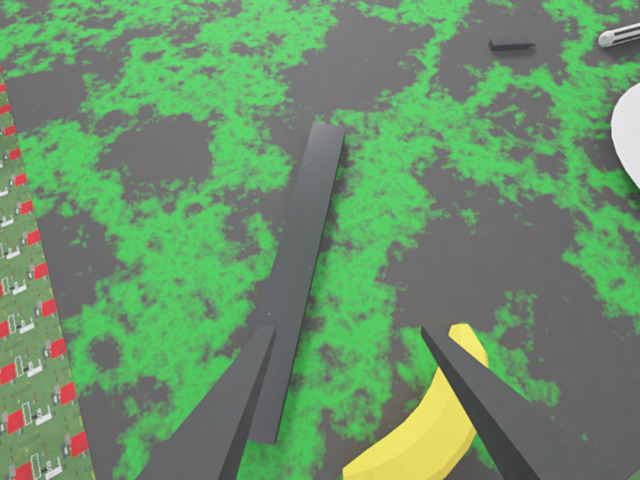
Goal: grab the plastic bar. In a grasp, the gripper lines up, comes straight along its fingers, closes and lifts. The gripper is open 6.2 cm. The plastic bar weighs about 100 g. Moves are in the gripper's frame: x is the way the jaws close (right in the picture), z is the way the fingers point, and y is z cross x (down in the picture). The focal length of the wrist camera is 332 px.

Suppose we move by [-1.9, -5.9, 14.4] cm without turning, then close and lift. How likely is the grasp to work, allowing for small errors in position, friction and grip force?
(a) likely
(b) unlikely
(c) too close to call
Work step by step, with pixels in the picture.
Open fingertips: [275, 187] and [350, 187]
Their height above the table: 1.9 cm
Way in: clear.
Between the pads: nothing. They close 0.4 cm short of it.
Answer: b
